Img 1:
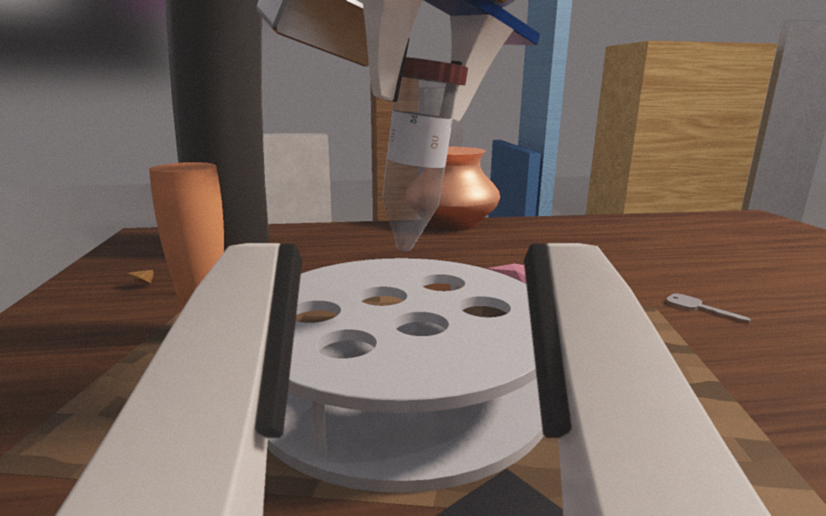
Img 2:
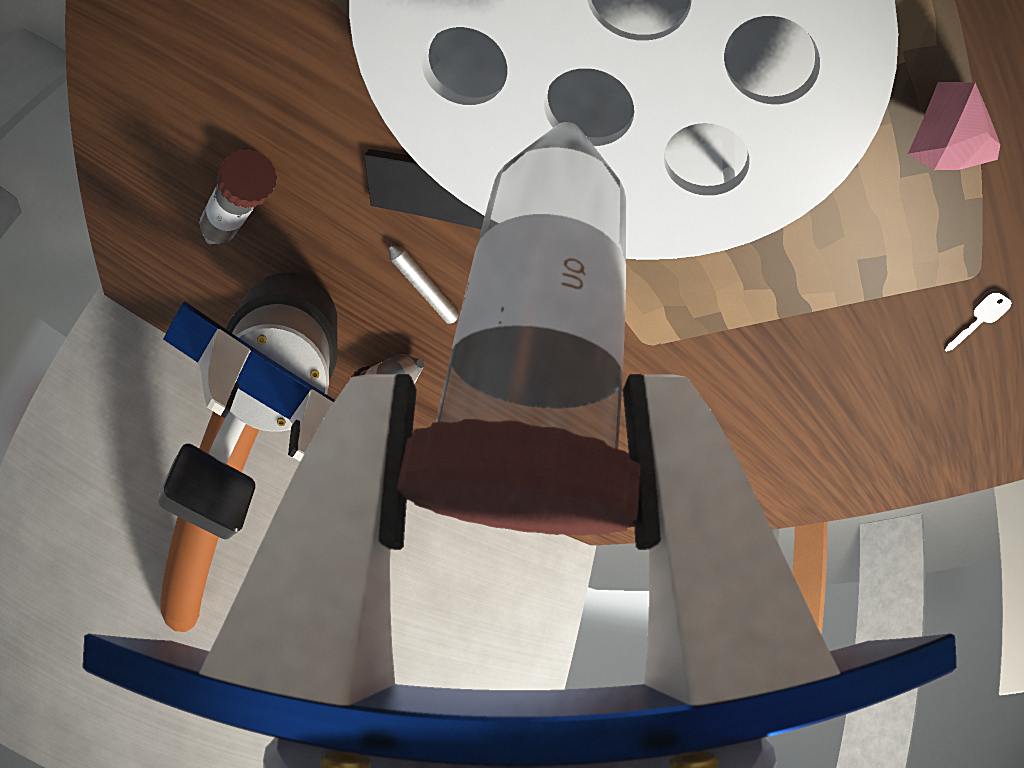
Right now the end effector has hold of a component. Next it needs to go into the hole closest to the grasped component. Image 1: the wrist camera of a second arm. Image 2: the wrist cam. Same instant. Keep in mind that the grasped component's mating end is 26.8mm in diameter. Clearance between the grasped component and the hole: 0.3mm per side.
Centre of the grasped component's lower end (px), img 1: (403, 249)
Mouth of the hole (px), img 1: (421, 323)
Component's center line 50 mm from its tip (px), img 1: (418, 144)
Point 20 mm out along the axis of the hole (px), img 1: (421, 285)
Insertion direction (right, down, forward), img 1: [-0.01, 0.95, 0.32]
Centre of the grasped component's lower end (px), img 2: (567, 133)
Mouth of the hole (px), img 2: (588, 108)
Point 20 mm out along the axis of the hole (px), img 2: (578, 139)
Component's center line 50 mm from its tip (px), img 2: (544, 305)
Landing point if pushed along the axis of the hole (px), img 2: (587, 76)
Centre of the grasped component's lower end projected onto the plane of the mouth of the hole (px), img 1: (403, 317)
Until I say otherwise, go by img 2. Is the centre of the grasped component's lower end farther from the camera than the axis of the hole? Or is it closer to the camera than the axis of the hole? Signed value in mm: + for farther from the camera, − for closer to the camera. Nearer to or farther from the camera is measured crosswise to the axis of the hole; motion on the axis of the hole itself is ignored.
-10
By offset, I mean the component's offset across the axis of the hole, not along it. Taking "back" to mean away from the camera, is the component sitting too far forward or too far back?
too far forward
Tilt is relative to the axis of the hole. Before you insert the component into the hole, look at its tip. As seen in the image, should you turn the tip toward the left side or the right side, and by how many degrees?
The right side, 7 degrees
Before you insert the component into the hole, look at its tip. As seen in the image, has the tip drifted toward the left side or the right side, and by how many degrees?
The left side, 7 degrees
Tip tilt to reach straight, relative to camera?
3° away from the camera.
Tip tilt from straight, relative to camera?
3° toward the camera.
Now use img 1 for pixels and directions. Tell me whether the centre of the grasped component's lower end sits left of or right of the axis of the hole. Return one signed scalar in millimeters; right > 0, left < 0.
-9
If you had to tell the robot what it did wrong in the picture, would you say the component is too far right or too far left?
I'd say it's too far left.
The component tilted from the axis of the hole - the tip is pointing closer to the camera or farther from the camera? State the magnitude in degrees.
Closer, 1°
